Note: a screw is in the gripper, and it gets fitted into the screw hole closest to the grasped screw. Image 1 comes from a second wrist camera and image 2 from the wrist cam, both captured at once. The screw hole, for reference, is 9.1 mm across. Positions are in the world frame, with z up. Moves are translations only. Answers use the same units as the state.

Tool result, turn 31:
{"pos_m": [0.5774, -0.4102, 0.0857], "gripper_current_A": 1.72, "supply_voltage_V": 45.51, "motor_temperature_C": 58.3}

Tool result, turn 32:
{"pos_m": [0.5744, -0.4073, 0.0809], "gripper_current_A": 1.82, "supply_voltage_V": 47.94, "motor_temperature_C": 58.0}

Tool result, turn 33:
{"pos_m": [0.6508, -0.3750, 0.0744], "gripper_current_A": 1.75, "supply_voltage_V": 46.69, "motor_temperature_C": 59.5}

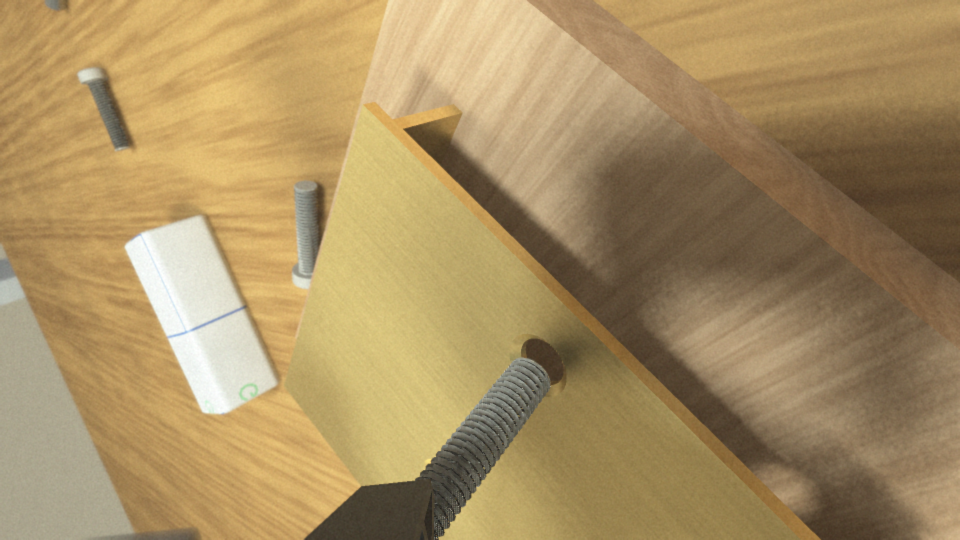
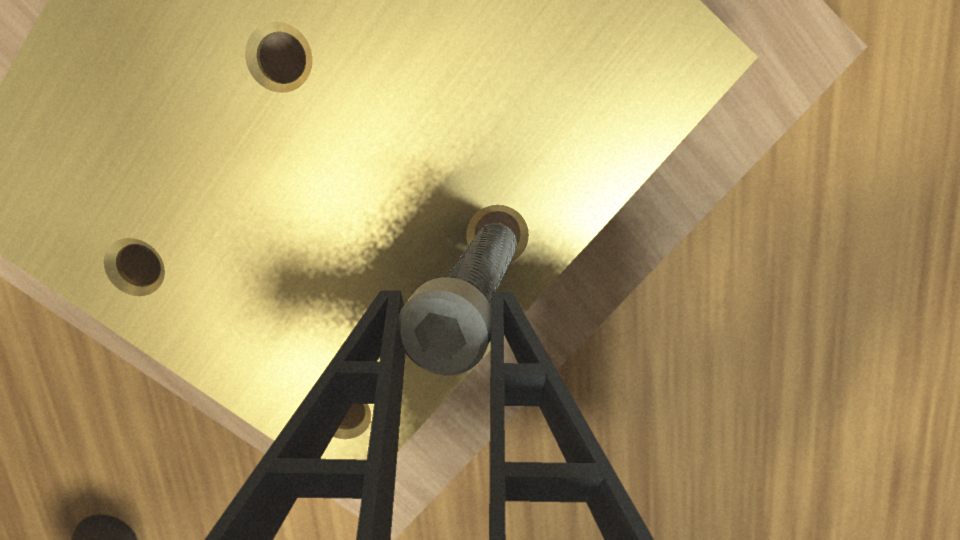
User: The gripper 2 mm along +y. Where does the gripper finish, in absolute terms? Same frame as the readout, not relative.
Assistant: [0.6508, -0.3730, 0.0744]
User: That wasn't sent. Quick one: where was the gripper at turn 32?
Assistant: [0.5744, -0.4073, 0.0809]
